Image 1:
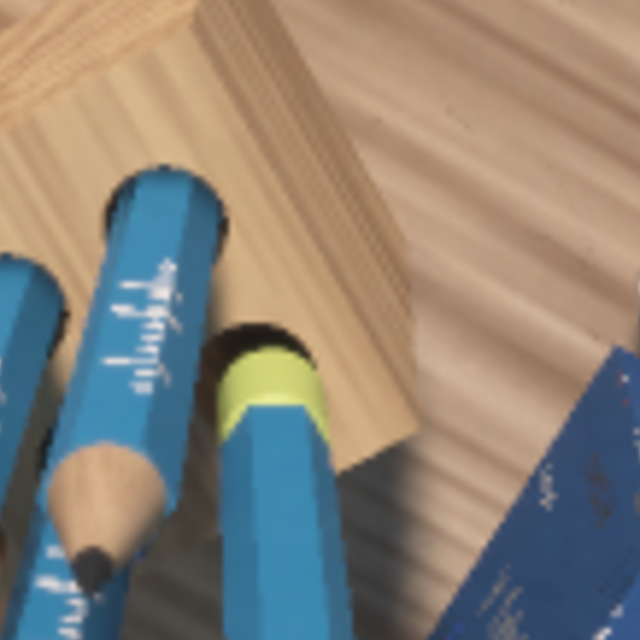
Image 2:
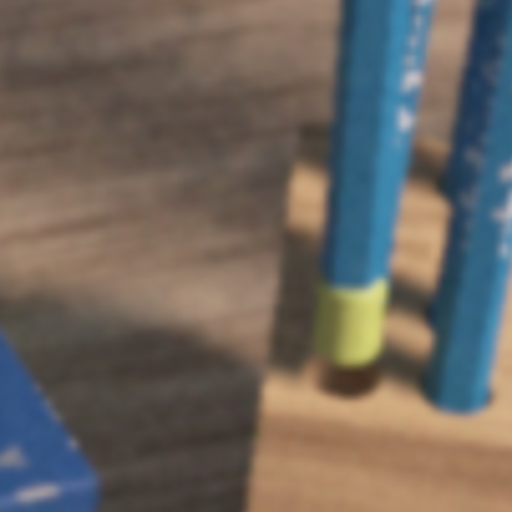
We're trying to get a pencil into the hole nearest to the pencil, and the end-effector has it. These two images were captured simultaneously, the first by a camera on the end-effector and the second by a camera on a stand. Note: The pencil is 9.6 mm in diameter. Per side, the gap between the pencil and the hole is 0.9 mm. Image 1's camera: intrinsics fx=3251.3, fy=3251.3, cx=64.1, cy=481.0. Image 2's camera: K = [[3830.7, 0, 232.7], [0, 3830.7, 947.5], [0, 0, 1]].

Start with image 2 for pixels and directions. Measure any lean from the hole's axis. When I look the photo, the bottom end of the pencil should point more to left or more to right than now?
left
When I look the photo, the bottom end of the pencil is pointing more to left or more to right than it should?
right
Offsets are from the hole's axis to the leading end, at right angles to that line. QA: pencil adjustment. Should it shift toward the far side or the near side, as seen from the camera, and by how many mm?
Far side, 1.7 mm
